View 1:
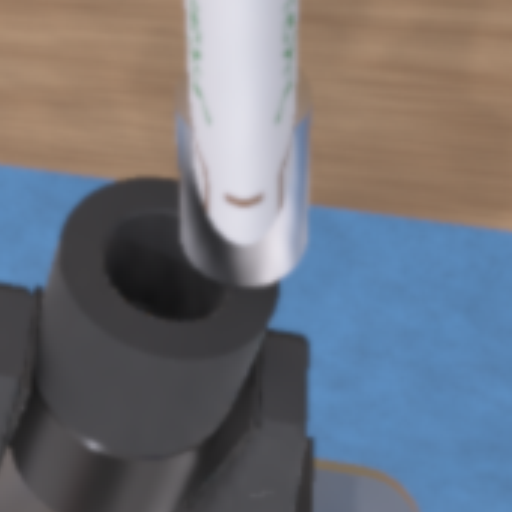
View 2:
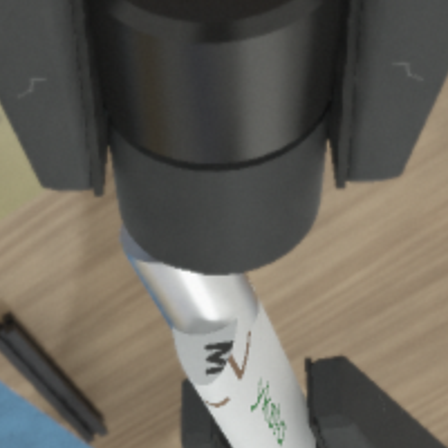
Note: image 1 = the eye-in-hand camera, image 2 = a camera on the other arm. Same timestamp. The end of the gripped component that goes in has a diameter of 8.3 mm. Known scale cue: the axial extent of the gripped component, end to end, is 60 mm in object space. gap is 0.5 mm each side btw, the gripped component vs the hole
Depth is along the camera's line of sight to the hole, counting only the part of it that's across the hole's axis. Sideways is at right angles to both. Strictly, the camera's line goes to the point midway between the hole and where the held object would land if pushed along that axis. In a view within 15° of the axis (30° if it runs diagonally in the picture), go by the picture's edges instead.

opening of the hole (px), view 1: (169, 263)
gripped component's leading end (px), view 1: (244, 239)
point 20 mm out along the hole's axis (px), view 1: (244, 59)
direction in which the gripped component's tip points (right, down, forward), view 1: [0.09, 0.72, 0.69]
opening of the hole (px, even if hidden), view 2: (218, 191)
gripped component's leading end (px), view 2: (165, 222)
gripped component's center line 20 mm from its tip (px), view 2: (231, 344)
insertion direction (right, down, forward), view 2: [-0.10, -0.53, -0.84]
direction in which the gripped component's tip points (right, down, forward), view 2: [-0.36, -0.52, -0.77]
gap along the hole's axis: 4 mm
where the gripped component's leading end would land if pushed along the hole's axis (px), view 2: (163, 193)
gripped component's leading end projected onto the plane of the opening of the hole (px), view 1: (230, 273)

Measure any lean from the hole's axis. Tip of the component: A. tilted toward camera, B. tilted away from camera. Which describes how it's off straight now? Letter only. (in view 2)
B

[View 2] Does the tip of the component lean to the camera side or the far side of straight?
It leans to the far side, by 2°.

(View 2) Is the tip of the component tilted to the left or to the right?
The tip is tilted to the left.

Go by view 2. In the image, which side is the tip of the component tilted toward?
Left

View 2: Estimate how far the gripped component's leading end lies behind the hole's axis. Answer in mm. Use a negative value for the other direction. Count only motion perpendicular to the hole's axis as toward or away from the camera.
0

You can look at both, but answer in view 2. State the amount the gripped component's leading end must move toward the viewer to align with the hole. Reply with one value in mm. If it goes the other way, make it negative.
0
